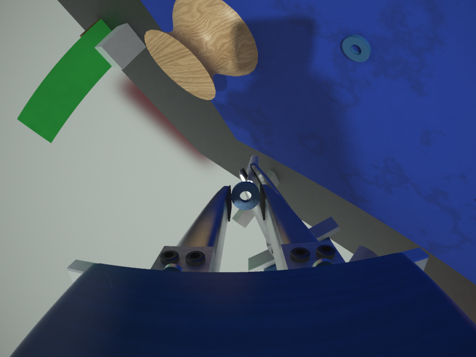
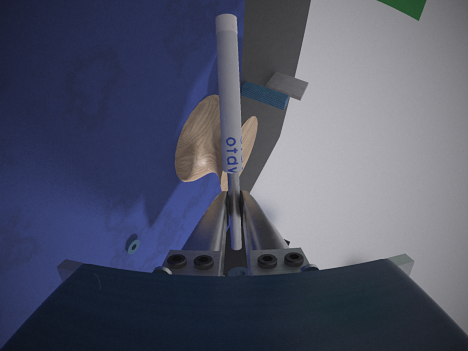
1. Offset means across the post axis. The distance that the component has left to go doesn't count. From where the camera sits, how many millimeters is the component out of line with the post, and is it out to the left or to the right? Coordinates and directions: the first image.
1.8 mm, to the left
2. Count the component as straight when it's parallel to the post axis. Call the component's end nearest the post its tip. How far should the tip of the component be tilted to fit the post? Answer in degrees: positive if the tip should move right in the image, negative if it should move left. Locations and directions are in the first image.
+5°
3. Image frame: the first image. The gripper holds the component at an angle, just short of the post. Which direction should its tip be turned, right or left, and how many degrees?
Right, 5 degrees
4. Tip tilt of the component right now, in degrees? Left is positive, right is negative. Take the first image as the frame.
+5°
